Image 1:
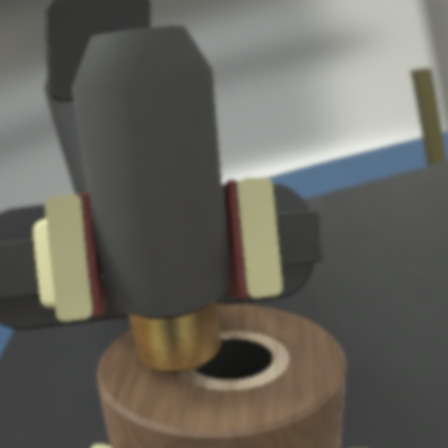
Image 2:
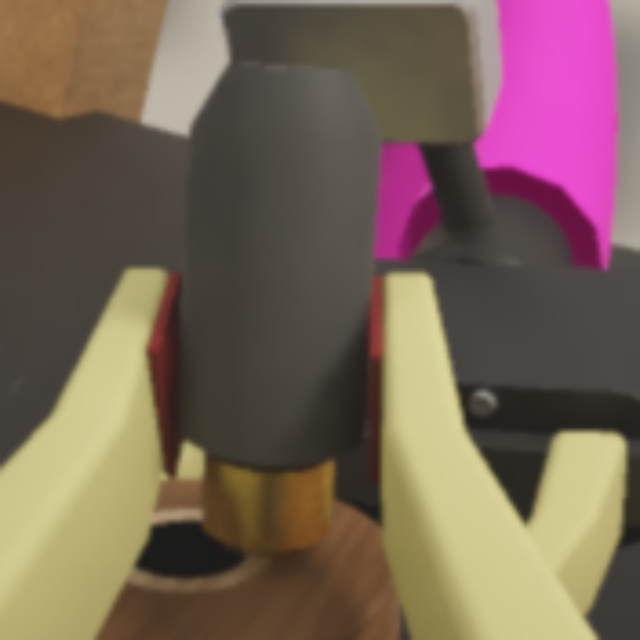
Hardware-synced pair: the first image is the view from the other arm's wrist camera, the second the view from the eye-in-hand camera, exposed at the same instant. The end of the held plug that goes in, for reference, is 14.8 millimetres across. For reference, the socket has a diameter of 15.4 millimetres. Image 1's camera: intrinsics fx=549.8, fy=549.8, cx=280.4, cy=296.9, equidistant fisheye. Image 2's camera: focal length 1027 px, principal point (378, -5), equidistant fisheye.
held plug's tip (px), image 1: (180, 357)
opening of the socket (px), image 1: (231, 358)
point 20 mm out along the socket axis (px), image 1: (227, 254)
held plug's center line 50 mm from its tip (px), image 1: (141, 64)
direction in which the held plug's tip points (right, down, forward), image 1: [0.05, 0.89, 0.45]
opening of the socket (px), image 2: (187, 548)
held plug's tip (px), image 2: (265, 538)
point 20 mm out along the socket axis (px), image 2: (178, 394)
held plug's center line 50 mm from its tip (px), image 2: (286, 114)
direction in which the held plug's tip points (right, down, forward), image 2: [-0.06, 1.00, -0.06]
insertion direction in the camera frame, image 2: [0.00, 1.00, -0.03]
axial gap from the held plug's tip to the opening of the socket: 1.8 mm
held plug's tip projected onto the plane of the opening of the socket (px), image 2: (266, 551)
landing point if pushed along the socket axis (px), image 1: (181, 365)
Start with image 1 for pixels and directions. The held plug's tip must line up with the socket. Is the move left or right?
right
